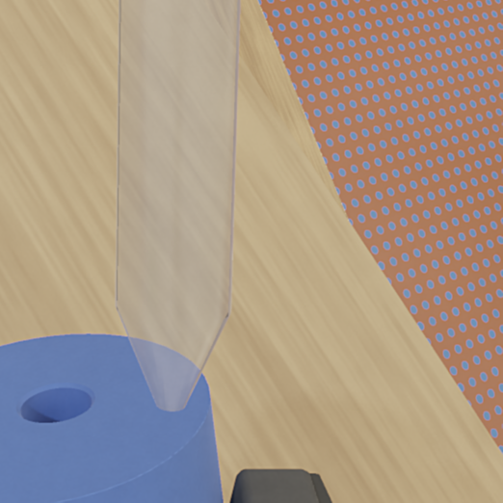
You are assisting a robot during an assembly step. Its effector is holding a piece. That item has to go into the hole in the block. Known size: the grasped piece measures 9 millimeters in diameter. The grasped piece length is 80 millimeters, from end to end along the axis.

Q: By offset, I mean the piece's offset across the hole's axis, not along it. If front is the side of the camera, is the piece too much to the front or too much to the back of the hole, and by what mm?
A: Too much to the front, 39 mm.
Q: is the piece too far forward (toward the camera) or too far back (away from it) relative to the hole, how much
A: too far forward, 39 mm
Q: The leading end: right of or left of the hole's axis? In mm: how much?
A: right, 11 mm
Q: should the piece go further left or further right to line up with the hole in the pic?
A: further left
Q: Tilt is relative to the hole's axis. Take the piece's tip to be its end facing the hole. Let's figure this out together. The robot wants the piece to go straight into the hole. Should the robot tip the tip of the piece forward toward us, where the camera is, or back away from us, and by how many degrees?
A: Back away from us, 3 degrees.
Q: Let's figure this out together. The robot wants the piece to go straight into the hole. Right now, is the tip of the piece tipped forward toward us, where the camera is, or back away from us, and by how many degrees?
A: Forward toward us, 3 degrees.
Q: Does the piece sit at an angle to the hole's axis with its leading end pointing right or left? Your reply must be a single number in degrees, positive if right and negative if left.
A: -9
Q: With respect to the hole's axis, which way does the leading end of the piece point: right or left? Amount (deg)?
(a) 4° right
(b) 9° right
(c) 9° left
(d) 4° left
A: c
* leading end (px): [170, 405]
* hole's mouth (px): [55, 401]
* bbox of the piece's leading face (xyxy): [156, 399, 184, 411]
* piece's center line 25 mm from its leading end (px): [176, 92]
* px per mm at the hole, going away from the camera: 3.6
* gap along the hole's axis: 19 mm
